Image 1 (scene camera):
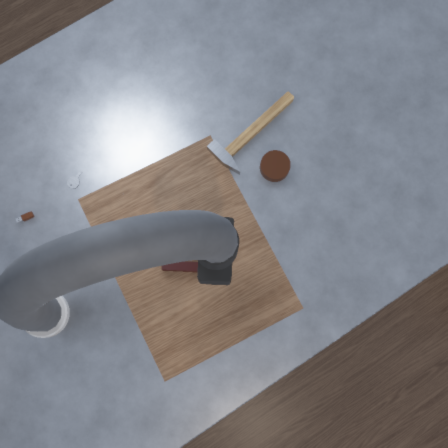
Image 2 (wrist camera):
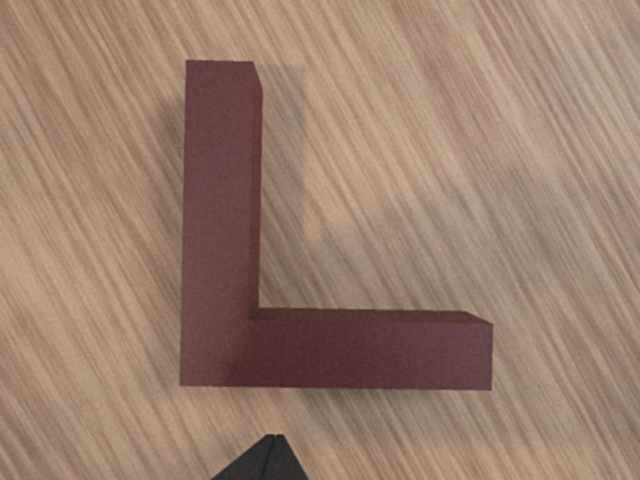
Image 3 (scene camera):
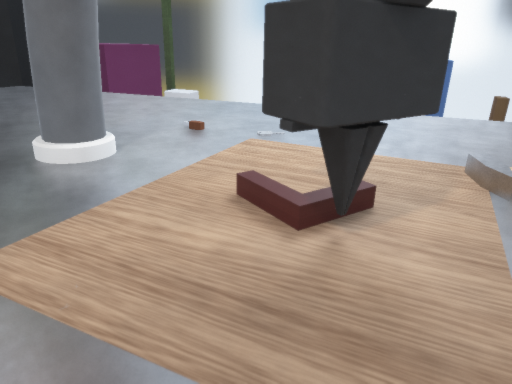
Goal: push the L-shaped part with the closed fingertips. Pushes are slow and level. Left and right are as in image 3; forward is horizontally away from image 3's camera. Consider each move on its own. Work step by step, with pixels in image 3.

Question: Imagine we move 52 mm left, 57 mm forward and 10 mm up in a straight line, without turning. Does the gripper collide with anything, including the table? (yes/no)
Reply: Path of the gripper's tip: [341, 214] to [267, 174]
Height above the table: 14 mm to 24 mm
After 15 mm, a finger hits the L-shaped part at [324, 199].
Answer: yes

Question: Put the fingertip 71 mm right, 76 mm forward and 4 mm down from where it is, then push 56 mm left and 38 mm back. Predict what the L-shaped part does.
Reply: Center of mass: [301, 198]
Path: [401, 185] to [349, 199]
Looking along the push, its line passes 23 mm left of the center of mass.
Pushing on the left turns it clockwise.
Answer: It slides, and turns clockwise by about 10° (seen from above).

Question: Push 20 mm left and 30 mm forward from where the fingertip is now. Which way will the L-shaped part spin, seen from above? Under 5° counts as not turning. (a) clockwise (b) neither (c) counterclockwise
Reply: Center of mass: [301, 198]
Path: [341, 214] to [308, 198]
Looking along the push, its line passes 2 mm left of the center of mass.
That leaves almost no lever to turn it.
Answer: b
